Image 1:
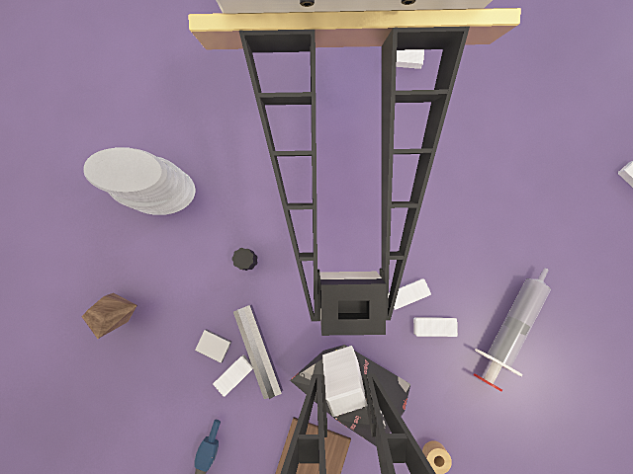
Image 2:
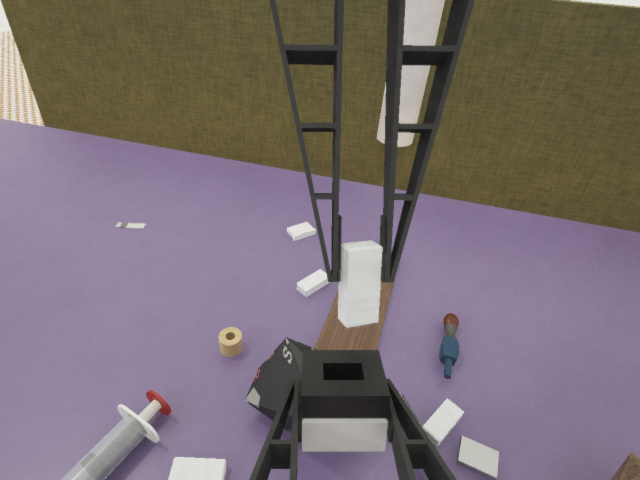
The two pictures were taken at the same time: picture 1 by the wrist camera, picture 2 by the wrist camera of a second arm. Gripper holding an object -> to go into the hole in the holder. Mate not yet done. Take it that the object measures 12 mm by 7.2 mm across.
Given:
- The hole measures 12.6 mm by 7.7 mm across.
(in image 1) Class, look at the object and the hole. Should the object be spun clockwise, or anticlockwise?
clockwise
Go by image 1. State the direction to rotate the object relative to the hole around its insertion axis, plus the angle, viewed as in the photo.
clockwise, 19°
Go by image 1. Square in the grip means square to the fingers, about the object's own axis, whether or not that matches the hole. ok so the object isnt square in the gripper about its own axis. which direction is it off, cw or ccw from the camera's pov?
ccw
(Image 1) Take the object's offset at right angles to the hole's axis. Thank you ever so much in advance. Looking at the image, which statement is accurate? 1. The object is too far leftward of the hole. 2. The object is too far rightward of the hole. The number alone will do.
1
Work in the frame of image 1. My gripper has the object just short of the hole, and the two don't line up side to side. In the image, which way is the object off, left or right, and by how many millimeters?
Left, 10.0 mm
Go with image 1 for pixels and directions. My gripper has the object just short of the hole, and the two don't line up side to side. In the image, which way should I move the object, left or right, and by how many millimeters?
Right, 10.0 mm
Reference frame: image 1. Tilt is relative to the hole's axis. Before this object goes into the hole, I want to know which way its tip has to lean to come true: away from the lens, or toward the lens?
Away from the lens
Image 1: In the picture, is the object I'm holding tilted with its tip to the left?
No
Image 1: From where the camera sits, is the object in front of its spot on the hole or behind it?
behind
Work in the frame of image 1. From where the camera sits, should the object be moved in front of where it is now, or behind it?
in front
